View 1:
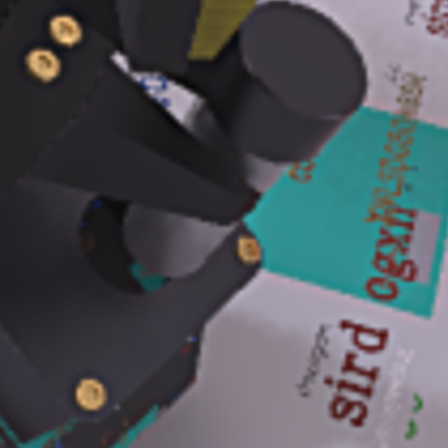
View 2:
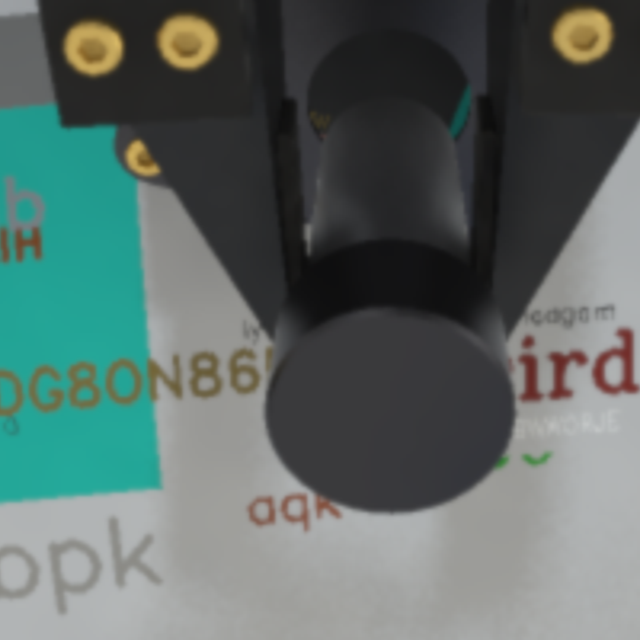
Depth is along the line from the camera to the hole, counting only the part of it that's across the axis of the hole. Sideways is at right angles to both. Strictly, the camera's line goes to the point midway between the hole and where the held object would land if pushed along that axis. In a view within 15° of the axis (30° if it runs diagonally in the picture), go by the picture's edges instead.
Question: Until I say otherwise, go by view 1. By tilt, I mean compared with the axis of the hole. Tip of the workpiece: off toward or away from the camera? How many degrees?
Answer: Away, 3.4°

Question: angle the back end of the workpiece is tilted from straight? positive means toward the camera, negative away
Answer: +3.4°

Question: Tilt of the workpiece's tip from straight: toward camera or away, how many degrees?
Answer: Away, 3.4°

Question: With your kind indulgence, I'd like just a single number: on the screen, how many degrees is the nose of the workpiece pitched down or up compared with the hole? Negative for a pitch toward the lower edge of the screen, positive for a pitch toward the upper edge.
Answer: -8.0°

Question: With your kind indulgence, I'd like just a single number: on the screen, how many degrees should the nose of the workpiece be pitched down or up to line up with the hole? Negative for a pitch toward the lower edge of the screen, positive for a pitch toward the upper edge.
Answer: +8.0°

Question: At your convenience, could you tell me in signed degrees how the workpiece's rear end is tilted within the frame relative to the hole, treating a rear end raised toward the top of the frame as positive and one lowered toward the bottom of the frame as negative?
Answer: +8.0°

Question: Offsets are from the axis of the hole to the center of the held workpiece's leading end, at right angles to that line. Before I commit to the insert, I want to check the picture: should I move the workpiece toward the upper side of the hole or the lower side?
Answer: Move it toward the upper side in the picture.

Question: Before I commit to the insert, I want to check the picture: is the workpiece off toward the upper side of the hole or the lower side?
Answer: It's off toward the lower side in the picture.

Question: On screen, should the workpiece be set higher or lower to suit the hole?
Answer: higher

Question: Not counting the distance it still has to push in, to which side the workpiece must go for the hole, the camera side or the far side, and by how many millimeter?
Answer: To the camera side, 1.3 mm.

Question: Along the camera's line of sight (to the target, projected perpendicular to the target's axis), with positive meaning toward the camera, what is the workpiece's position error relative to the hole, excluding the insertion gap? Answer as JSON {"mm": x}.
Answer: {"mm": -1.3}

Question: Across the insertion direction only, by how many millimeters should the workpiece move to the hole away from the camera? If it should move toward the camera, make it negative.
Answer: -1.3 mm
